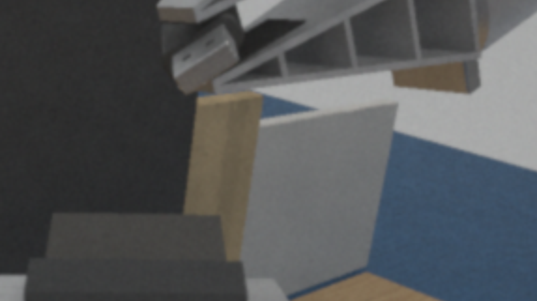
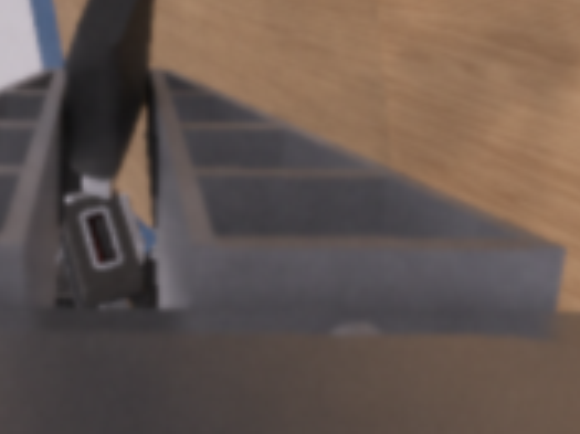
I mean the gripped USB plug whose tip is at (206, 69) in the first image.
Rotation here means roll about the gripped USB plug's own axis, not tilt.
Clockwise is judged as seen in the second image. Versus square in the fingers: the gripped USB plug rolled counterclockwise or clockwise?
clockwise
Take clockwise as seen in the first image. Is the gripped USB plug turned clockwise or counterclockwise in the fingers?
counterclockwise
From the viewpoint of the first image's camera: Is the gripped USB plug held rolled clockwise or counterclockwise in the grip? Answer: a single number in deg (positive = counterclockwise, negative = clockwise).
19
